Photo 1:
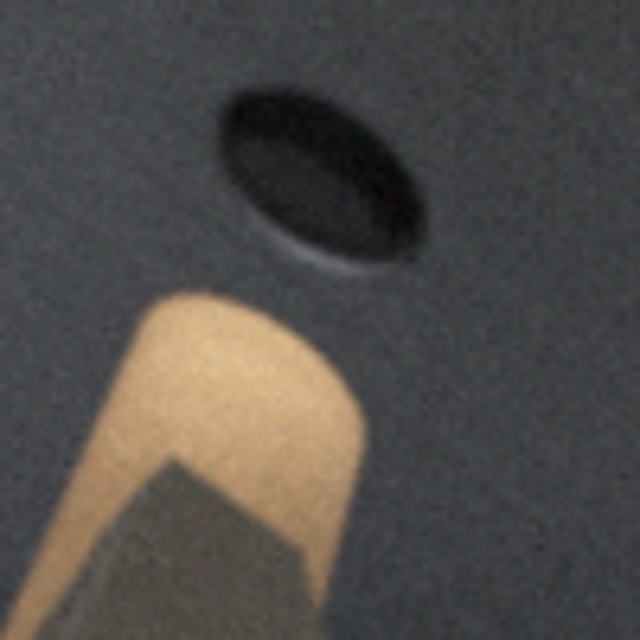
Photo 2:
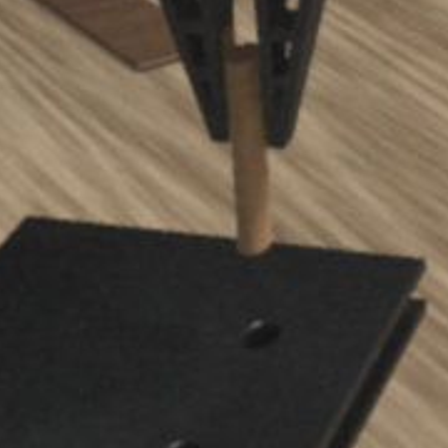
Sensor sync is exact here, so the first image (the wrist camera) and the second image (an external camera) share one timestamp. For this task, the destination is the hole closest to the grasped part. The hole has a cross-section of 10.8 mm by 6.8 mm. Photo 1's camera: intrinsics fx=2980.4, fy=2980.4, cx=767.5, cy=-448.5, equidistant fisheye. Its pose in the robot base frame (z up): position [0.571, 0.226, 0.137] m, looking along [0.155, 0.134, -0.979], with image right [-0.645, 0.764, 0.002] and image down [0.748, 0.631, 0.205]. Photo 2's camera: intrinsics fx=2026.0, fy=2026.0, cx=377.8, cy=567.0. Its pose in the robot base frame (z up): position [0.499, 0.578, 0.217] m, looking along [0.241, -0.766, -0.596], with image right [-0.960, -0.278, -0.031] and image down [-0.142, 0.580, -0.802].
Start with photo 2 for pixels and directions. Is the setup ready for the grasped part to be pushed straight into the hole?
Yes. It's lined up and straight, so slide it straight in.

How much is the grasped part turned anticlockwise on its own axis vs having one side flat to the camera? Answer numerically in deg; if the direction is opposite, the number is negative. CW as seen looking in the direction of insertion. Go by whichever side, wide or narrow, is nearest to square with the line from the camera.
-21
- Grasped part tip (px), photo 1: [251, 390]
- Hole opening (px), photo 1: [318, 181]
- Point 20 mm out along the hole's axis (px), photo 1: [249, 384]
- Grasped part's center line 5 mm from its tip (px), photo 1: [230, 449]
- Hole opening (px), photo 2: [261, 334]
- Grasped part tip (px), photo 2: [255, 243]
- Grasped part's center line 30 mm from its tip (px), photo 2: [246, 97]
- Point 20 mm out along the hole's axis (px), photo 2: [254, 245]
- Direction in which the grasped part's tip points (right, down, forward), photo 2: [0.02, 0.81, 0.59]
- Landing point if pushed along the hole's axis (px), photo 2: [262, 335]
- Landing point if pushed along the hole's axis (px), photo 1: [322, 181]
